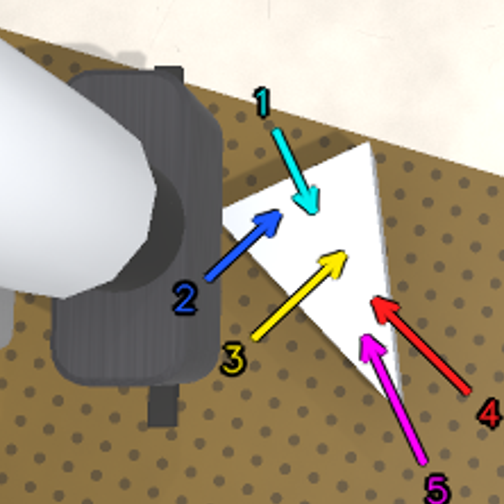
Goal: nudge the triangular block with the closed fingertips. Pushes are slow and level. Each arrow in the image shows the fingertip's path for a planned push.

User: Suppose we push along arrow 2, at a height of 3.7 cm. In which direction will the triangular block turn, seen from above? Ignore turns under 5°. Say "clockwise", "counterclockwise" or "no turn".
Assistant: clockwise
